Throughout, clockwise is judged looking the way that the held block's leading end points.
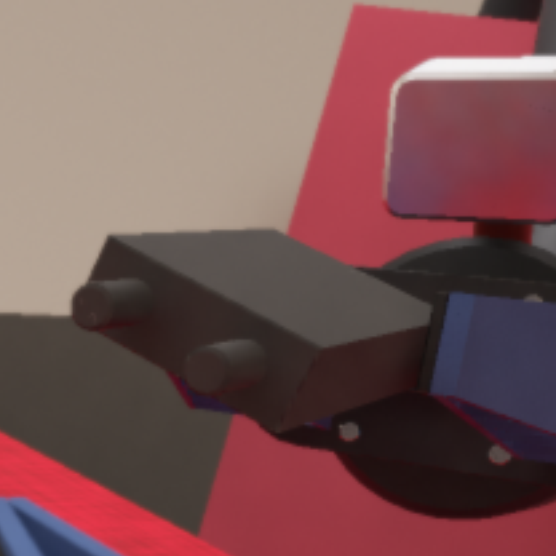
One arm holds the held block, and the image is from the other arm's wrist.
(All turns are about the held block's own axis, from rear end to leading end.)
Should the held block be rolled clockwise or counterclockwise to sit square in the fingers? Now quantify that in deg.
20.3° clockwise

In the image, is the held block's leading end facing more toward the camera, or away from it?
Toward

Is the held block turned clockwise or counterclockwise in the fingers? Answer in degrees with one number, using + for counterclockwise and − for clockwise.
20.3
